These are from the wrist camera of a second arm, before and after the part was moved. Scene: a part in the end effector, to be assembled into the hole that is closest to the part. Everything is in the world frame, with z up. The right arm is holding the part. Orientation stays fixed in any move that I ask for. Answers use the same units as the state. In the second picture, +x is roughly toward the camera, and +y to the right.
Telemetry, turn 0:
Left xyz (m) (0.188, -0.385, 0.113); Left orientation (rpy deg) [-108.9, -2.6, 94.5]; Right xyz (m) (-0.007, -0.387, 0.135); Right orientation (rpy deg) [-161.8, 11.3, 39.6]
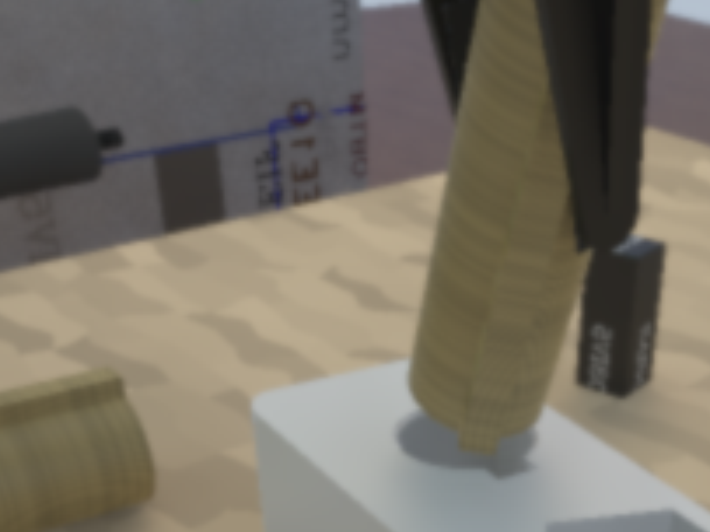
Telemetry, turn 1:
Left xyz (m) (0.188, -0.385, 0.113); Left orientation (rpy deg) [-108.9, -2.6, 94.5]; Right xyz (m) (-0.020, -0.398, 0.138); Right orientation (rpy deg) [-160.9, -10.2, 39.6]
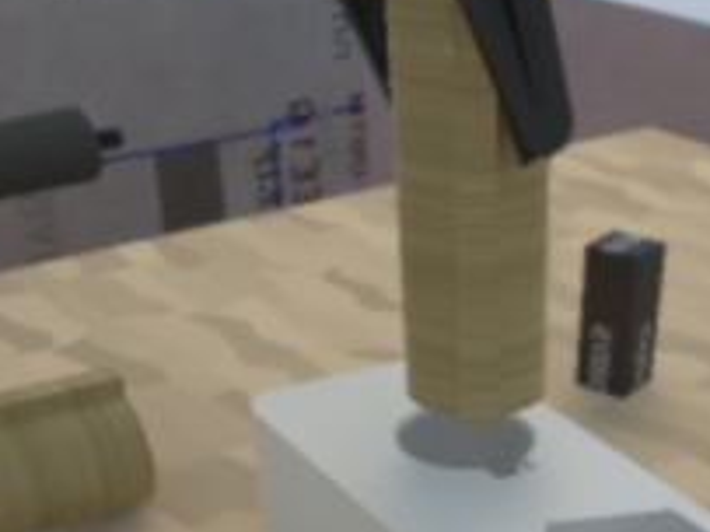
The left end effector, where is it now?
(0.188, -0.385, 0.113)

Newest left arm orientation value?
[-108.9, -2.6, 94.5]

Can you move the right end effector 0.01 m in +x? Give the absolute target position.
(-0.010, -0.398, 0.138)
